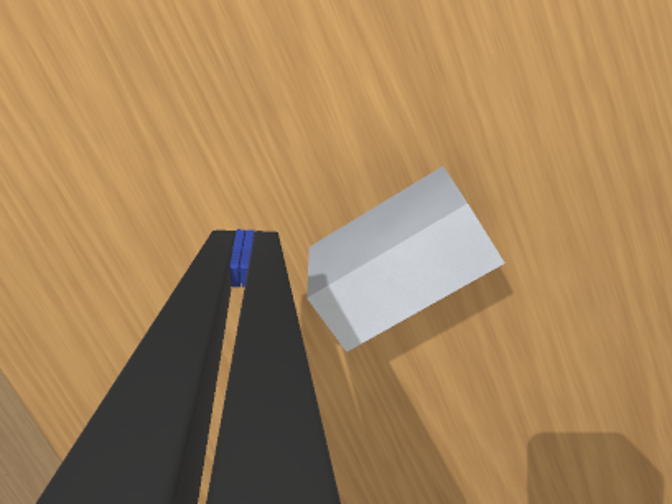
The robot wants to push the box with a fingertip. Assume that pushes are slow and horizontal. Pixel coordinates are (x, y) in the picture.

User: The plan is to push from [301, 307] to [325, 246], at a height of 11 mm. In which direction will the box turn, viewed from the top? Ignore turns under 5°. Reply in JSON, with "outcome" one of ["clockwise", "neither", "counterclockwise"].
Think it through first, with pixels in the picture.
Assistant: In the picture, it goes mostly up.
The center of mass is at [397, 254]. Projected to the push's height, it's at [393, 241].
The push's line passes left of the center of mass.
Pushing up, left of the center of mass, turns it clockwise.
Answer: {"outcome": "clockwise"}
